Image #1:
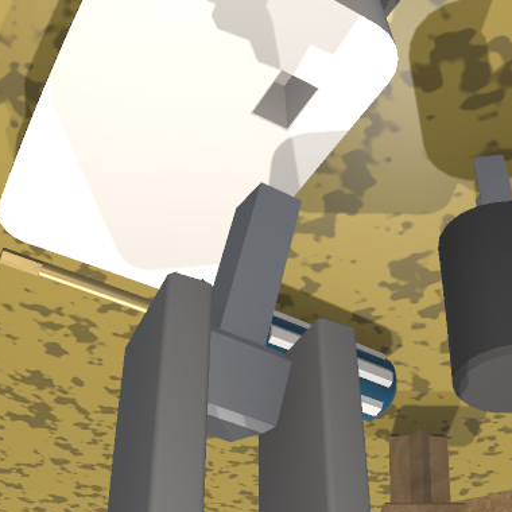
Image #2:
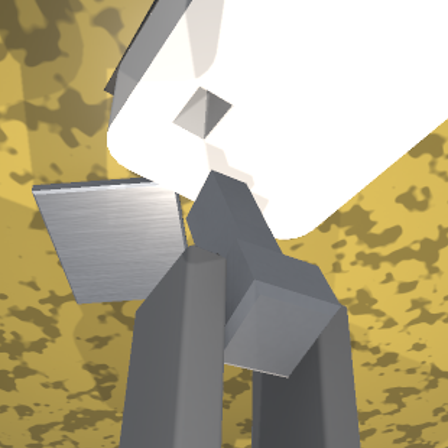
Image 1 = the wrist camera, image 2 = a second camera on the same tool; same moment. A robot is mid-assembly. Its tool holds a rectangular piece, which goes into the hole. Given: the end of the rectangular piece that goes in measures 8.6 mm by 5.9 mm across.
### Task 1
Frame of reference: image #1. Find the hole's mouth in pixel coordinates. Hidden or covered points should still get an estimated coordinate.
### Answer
(284, 101)
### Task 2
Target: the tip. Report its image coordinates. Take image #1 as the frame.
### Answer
(267, 204)
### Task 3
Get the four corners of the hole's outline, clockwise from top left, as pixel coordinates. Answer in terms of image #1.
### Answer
(282, 70), (318, 89), (287, 129), (252, 113)
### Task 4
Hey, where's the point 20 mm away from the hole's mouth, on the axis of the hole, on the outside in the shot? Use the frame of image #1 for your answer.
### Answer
(290, 182)
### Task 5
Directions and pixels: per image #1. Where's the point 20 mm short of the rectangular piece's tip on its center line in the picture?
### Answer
(230, 340)
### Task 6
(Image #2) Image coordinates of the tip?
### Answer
(215, 201)
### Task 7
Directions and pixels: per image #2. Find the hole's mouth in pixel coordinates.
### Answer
(201, 115)
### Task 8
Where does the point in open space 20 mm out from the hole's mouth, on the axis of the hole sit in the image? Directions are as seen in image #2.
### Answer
(196, 203)
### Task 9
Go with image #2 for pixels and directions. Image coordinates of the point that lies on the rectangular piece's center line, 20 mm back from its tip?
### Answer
(250, 281)
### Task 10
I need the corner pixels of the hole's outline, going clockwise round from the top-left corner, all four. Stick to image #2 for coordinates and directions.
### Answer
(199, 86), (232, 106), (203, 140), (172, 123)
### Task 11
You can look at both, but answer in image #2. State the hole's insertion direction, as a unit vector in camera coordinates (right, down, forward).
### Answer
[0.01, -0.86, 0.51]
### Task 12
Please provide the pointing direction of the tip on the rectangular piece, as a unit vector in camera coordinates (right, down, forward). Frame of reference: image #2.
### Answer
[-0.25, -0.67, 0.70]
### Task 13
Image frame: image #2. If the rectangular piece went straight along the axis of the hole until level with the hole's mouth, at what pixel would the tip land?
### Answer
(220, 103)
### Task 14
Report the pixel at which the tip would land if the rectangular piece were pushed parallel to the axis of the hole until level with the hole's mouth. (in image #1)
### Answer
(265, 114)
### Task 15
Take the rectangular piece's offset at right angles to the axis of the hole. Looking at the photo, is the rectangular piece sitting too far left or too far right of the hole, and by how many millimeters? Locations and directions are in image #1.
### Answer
Too far left, 3.1 mm
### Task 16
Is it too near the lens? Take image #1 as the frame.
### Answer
No
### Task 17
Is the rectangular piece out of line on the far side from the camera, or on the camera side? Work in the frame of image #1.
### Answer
On the far side from the camera, 2.4 mm.
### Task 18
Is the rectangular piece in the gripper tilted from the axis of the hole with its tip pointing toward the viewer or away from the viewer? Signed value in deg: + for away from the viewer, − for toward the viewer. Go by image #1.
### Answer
-16
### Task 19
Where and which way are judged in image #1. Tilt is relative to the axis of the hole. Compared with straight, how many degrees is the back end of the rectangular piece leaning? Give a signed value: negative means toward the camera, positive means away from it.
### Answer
+16°
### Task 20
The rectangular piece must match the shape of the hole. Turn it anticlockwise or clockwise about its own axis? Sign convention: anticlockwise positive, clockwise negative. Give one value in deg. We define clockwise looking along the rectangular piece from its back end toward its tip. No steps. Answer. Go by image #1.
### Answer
-4
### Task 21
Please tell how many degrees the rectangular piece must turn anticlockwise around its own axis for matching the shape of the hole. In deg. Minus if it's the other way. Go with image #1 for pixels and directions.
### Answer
-4
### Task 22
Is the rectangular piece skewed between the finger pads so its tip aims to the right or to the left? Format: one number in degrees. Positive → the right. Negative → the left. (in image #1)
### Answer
6
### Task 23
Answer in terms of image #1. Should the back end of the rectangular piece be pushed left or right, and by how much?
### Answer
Right, 15°
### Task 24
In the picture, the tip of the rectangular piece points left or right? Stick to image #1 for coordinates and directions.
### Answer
right
